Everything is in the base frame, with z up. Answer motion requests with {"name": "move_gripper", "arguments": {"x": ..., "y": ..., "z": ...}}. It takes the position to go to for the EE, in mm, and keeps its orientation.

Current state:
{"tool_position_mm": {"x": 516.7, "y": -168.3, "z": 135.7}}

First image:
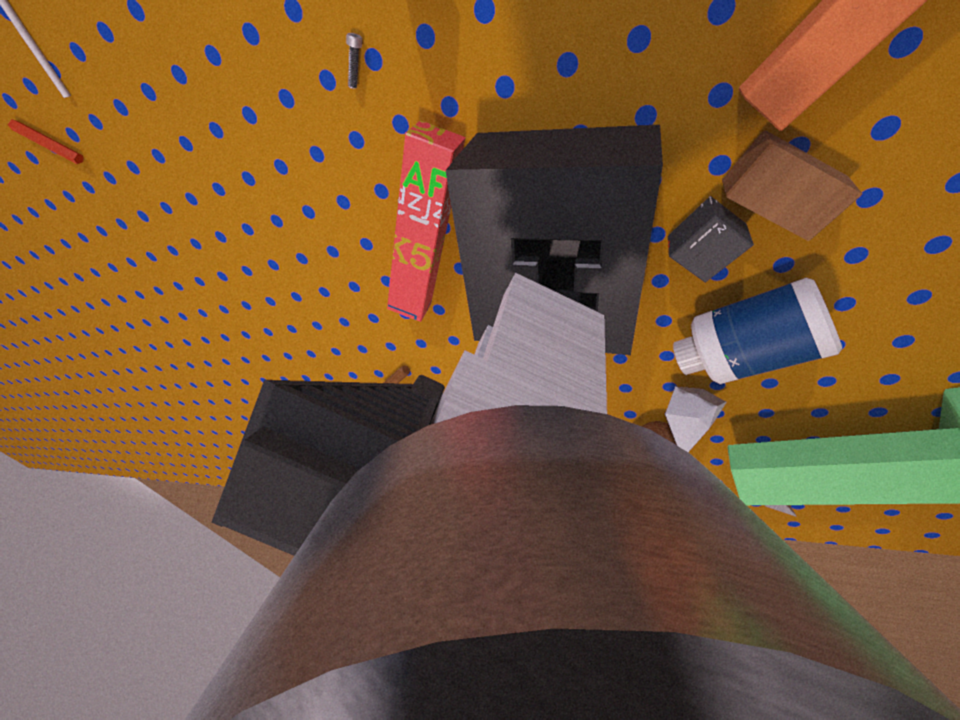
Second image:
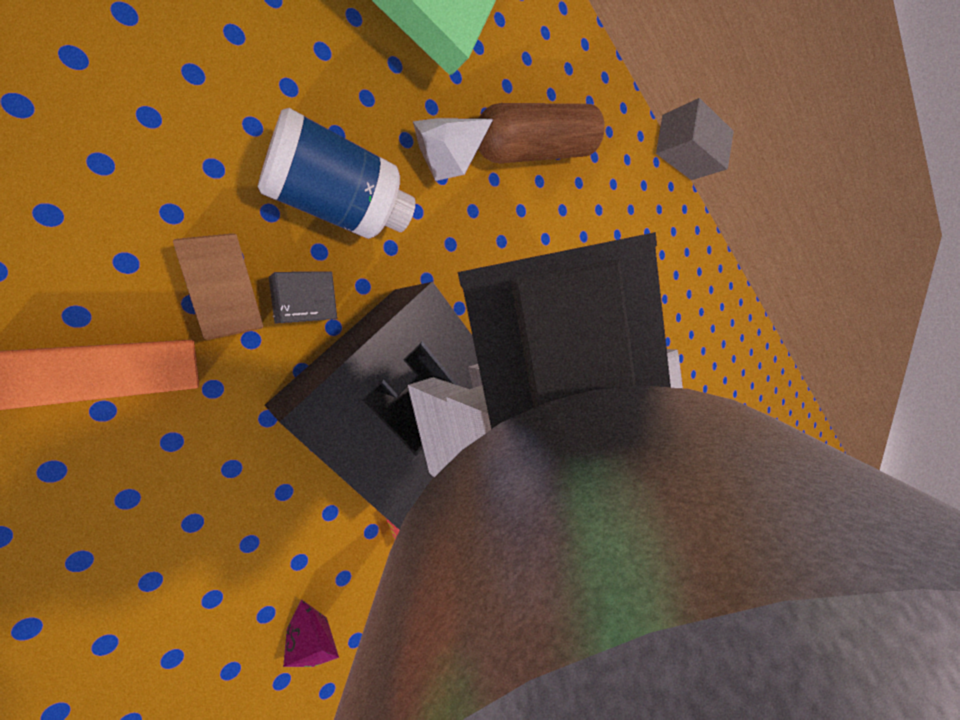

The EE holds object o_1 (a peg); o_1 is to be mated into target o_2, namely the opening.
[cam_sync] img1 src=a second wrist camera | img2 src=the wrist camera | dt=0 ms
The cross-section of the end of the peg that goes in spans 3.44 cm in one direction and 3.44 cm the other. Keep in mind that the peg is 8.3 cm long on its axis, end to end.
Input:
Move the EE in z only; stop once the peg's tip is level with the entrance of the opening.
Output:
{"name": "move_gripper", "arguments": {"x": 516.7, "y": -168.3, "z": 101.5}}
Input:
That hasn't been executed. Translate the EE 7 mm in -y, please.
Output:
{"name": "move_gripper", "arguments": {"x": 516.7, "y": -175.3, "z": 135.7}}
